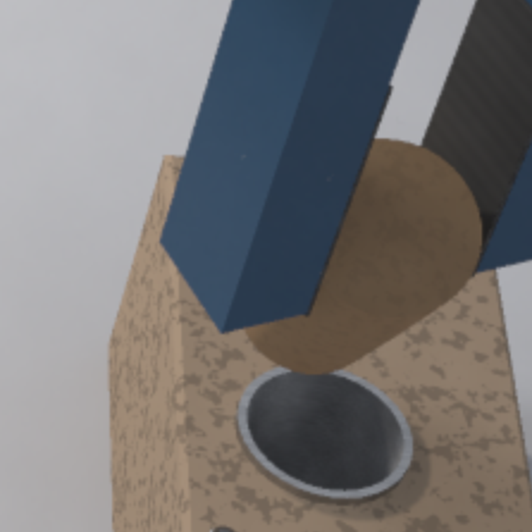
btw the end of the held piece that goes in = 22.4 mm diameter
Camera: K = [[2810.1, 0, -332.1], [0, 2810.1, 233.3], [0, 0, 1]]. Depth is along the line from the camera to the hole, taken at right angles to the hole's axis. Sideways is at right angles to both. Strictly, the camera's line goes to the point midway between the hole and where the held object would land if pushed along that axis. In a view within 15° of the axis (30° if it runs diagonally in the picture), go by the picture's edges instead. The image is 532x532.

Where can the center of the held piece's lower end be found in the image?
(309, 303)

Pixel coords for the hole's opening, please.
(325, 429)

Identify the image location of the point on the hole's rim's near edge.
(305, 483)

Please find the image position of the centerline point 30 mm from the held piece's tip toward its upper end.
(369, 246)

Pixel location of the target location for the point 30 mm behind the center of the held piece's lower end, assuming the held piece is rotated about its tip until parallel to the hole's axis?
(365, 149)

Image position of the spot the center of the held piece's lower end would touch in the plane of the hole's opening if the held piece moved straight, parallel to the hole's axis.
(267, 417)

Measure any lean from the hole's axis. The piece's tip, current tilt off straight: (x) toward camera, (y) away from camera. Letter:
y

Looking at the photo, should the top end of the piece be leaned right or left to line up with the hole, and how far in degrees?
Left, 9°

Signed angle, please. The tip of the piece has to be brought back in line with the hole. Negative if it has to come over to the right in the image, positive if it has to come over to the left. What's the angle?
-9°

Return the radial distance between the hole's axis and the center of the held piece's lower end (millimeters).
8.5 mm
